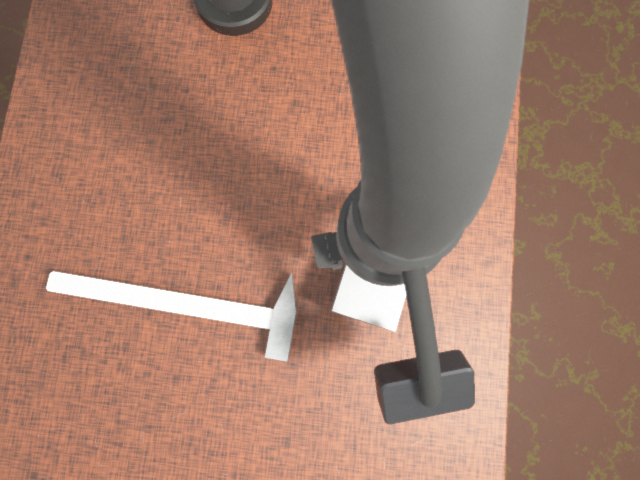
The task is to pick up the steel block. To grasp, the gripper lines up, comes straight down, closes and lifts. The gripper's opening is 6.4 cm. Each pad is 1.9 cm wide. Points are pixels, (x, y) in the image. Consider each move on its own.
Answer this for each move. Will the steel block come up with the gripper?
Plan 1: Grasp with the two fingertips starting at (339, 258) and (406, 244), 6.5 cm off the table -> No.
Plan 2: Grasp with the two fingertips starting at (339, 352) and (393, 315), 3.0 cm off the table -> No.
